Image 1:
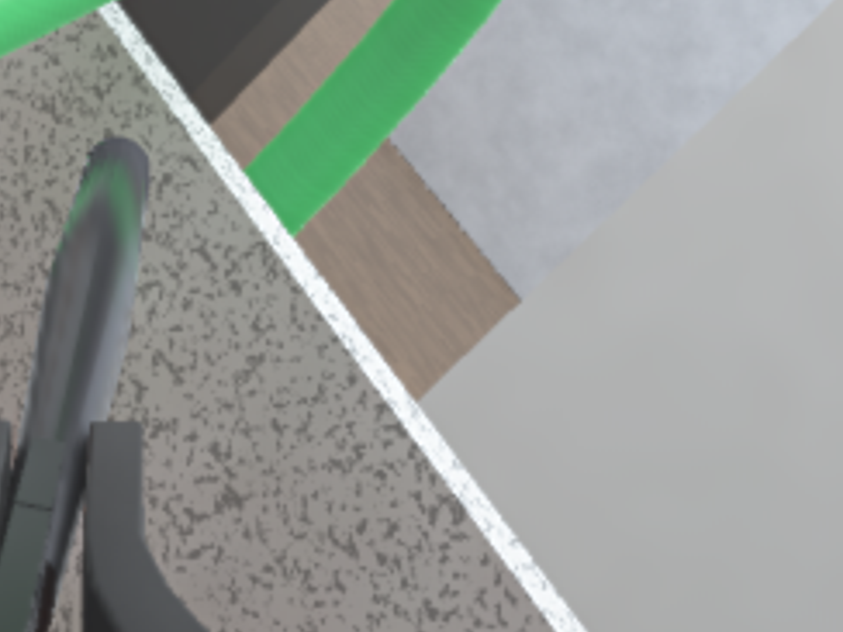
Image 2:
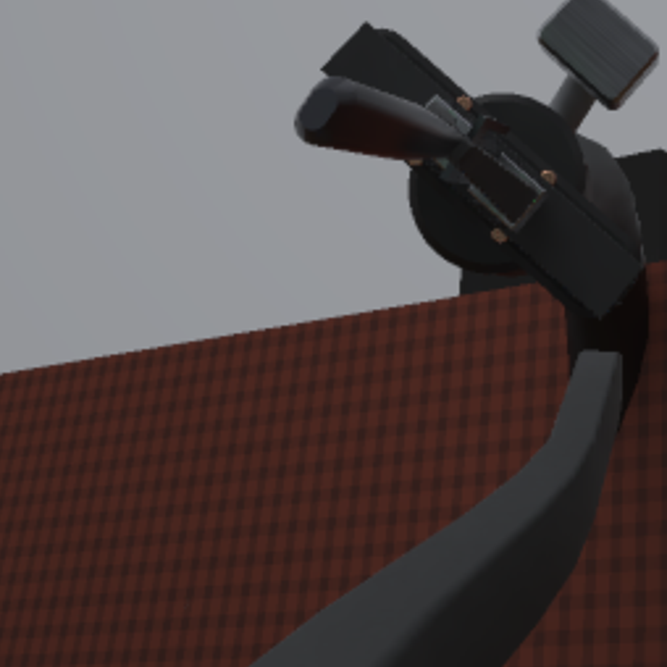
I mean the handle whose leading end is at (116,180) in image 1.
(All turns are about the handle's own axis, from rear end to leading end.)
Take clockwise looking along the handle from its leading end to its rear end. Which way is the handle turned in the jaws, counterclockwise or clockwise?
Counterclockwise
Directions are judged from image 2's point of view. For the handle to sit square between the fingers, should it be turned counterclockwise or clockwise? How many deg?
8 deg clockwise
